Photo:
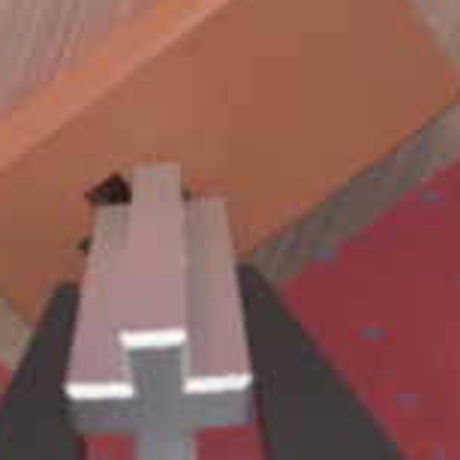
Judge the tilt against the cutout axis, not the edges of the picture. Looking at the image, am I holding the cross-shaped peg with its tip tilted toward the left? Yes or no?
No
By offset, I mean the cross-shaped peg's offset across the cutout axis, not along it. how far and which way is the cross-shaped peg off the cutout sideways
4 mm right
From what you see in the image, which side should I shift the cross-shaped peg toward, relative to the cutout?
The left
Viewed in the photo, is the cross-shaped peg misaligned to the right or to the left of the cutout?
Right
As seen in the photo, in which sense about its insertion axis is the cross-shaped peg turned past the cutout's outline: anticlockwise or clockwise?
clockwise
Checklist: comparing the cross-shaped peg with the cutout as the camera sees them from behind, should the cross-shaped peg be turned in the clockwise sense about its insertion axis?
No
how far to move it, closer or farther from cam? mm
farther, 3 mm
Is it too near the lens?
Yes
